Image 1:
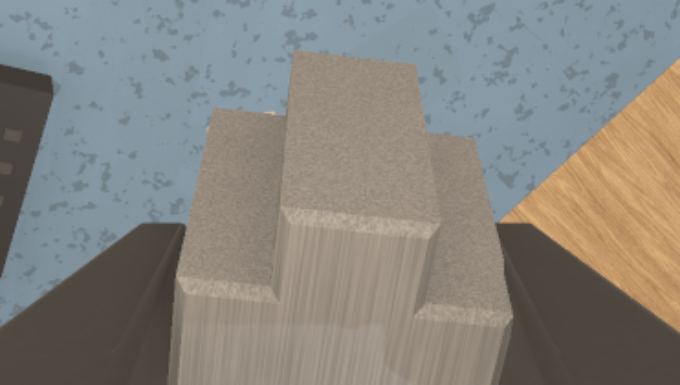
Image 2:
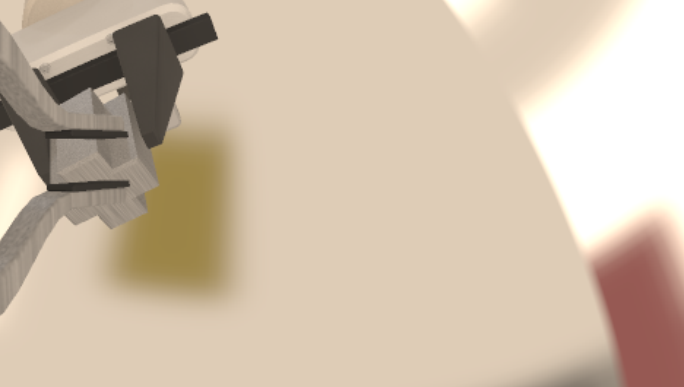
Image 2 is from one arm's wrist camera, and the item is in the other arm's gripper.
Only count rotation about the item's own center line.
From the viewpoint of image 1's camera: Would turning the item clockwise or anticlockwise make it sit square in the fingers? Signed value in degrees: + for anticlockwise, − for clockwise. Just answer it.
7
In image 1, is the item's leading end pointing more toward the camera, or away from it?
Away
